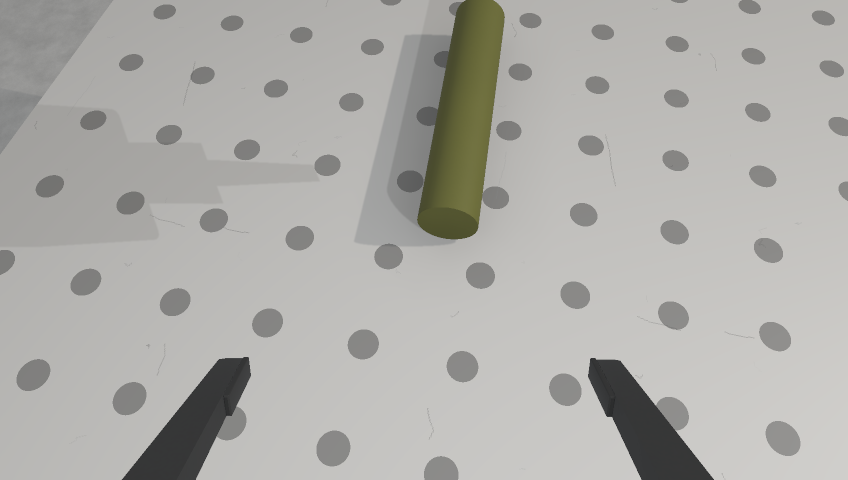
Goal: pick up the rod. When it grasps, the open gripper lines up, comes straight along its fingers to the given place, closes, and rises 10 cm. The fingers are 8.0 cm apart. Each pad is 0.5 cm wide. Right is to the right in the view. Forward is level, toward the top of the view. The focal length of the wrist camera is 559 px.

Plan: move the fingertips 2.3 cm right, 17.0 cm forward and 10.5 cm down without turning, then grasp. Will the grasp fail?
No

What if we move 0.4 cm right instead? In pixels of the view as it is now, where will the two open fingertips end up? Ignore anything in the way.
(266, 366) and (604, 367)

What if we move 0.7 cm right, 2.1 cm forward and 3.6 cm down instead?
(313, 332) and (570, 333)

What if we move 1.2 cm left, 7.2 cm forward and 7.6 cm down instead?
(296, 246) and (487, 247)
